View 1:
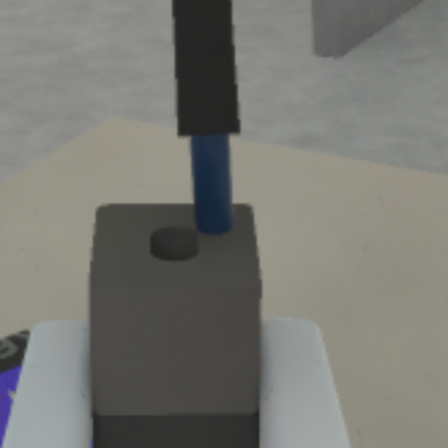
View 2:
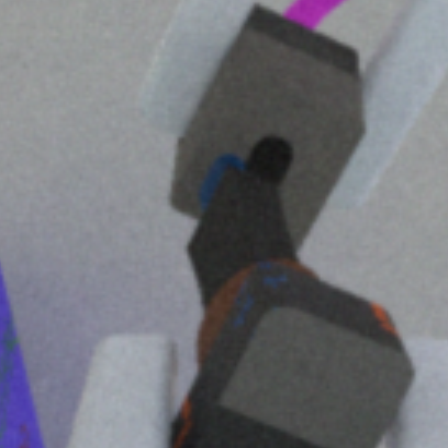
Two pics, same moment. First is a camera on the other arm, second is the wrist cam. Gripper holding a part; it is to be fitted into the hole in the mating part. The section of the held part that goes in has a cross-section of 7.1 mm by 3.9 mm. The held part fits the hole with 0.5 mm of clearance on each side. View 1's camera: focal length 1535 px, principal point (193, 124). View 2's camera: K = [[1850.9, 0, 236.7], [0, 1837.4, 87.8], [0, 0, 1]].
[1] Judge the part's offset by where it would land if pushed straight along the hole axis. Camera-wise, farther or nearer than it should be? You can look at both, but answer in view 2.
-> Farther
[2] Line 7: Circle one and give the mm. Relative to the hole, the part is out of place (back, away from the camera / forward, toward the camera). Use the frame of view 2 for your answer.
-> Back, away from the camera, 1.6 mm
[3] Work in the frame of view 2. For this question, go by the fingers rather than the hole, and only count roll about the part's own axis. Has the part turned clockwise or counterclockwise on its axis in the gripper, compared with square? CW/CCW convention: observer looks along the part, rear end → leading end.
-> Clockwise
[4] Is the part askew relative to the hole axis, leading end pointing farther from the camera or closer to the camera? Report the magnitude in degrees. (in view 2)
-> 7° farther
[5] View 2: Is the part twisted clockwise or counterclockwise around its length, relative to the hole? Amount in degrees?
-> 0°
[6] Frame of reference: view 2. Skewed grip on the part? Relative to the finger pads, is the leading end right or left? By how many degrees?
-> 7° left
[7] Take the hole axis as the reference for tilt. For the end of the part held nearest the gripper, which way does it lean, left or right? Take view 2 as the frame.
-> right
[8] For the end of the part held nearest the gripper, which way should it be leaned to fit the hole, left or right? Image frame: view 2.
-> left
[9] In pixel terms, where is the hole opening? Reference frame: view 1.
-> (174, 243)
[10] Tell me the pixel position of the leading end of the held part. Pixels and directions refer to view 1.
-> (214, 216)
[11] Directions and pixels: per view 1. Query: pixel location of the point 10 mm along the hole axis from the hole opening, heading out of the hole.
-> (174, 152)
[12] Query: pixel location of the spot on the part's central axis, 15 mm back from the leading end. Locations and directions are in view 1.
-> (206, 89)
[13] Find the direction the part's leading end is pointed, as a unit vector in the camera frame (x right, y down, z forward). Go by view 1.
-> [0.05, 0.86, 0.50]
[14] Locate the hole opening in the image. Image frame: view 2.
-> (266, 166)
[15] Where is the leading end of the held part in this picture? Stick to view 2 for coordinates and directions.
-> (221, 181)
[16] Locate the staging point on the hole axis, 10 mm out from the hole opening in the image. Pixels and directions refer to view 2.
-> (265, 203)
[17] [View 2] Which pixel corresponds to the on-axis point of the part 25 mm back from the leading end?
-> (242, 255)
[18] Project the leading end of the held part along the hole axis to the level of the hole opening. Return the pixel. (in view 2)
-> (222, 176)
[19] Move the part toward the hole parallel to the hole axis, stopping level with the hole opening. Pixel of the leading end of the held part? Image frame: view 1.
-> (213, 229)
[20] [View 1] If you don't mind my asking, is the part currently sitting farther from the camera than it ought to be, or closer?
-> farther
